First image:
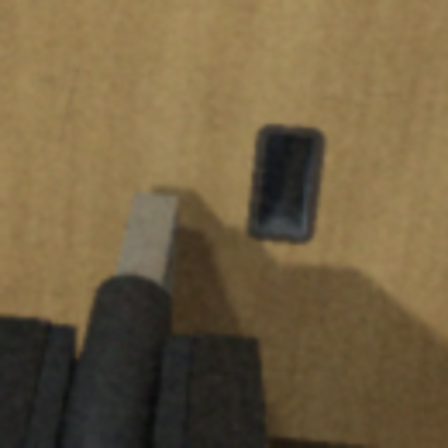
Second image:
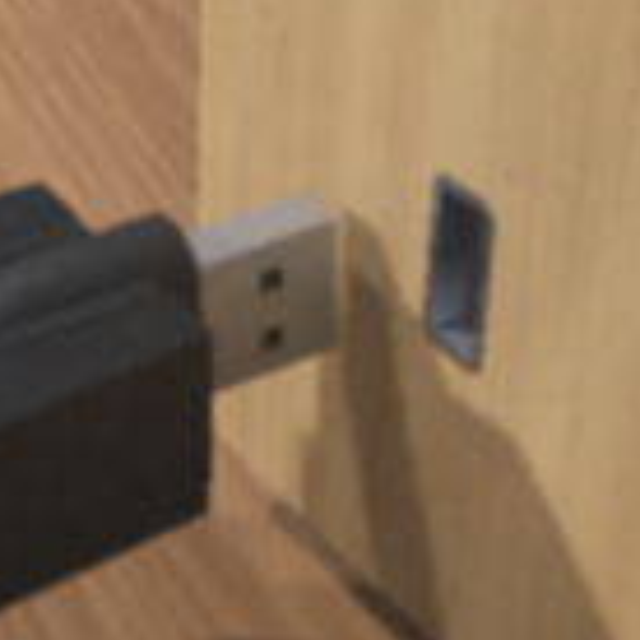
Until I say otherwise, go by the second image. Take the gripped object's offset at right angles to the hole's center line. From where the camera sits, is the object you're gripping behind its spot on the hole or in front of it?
Behind

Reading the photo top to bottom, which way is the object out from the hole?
Toward the top

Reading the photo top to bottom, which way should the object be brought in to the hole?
Toward the bottom

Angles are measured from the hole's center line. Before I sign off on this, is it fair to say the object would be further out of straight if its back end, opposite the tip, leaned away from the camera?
Yes

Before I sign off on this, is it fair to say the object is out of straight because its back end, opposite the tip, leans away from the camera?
Yes

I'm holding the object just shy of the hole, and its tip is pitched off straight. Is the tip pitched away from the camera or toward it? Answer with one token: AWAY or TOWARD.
TOWARD
